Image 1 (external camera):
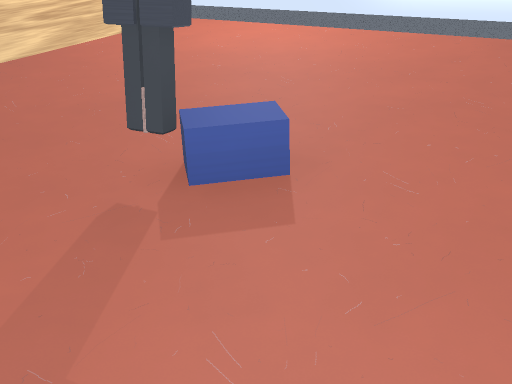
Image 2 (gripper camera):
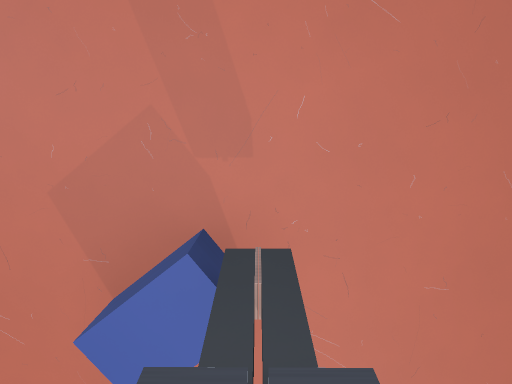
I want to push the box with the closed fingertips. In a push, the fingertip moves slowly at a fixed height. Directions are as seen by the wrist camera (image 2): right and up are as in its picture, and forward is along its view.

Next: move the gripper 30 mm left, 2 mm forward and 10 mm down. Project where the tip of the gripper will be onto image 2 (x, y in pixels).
[187, 284]

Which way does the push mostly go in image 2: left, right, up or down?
left

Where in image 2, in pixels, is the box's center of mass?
[172, 310]

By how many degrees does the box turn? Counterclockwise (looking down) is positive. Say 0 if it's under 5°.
19

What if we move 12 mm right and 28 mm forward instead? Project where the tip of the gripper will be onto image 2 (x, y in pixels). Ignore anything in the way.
[281, 249]
